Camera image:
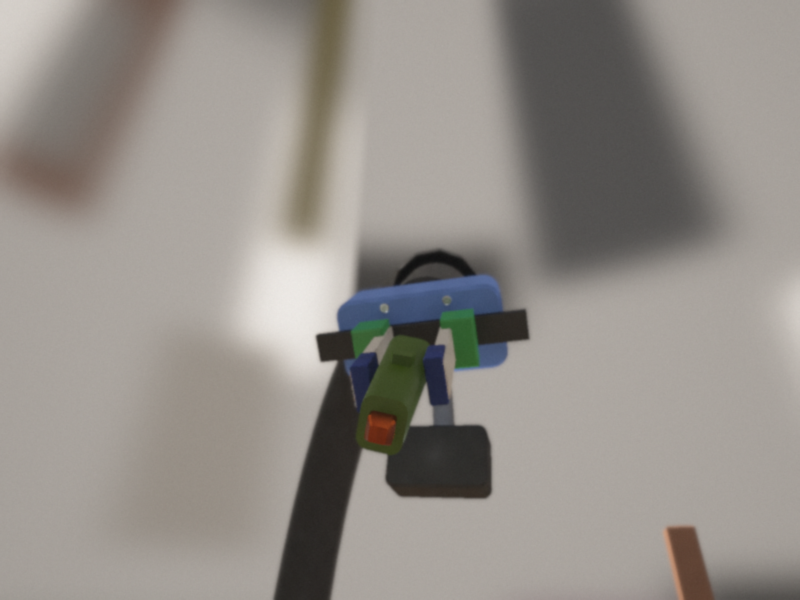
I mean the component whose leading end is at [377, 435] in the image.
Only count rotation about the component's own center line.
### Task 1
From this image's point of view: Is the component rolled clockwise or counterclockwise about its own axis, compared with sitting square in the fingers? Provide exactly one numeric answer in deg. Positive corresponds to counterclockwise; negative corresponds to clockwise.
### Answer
-19
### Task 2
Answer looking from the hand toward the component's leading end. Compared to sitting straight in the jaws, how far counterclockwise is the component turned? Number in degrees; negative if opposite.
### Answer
19
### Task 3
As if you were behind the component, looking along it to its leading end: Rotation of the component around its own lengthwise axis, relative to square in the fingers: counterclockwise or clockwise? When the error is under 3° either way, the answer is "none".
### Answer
counterclockwise
